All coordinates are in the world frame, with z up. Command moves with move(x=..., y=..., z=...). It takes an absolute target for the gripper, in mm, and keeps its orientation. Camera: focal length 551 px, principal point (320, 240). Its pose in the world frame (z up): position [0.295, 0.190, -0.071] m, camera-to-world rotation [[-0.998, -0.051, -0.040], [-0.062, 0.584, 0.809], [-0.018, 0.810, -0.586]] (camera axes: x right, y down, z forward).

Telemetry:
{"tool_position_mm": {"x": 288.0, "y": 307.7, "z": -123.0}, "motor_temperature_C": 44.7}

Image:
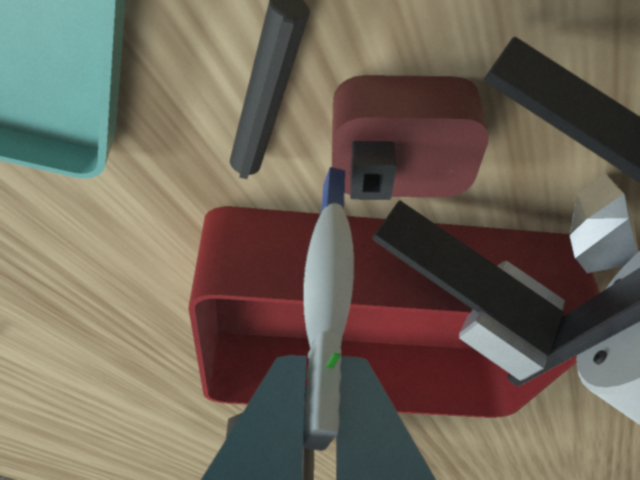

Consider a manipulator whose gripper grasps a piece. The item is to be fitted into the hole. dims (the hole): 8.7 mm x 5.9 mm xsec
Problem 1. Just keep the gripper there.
move(x=288.0, y=307.7, z=-123.0)
